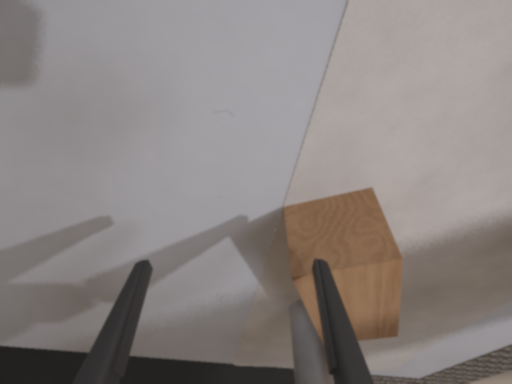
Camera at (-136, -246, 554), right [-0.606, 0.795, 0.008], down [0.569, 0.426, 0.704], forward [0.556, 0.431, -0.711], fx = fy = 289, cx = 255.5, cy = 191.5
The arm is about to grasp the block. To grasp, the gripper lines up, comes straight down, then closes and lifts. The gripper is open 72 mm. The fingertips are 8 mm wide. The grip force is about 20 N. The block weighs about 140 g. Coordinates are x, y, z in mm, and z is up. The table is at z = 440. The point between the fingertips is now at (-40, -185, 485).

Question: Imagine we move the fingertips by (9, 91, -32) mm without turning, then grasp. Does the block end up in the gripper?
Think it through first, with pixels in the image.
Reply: Open fingertips: (285, 271) and (391, 270)
Their height above the table: 13 mm
Way in: clear.
The fingers overlap it by 32 mm from their tips.
Width at the pads: 54 mm
Once gripped, the pads press on it about 15° from head-on.
Weight: about 140 g
Center of mass: (344, 276), 10 mm horizontally from the middle of where it's gripped
The pads can hold that.
Answer: Yes.

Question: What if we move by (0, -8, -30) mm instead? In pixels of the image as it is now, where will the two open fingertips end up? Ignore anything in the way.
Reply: (151, 207) and (293, 206)

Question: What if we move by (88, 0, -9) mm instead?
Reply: (98, 311) and (212, 310)

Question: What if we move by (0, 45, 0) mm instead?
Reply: (235, 292) and (375, 291)

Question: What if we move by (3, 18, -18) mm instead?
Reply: (189, 247) and (326, 246)

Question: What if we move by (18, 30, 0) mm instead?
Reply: (192, 297) and (329, 296)

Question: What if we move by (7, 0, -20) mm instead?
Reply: (155, 236) and (296, 235)

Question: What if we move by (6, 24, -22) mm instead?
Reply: (198, 247) and (330, 246)
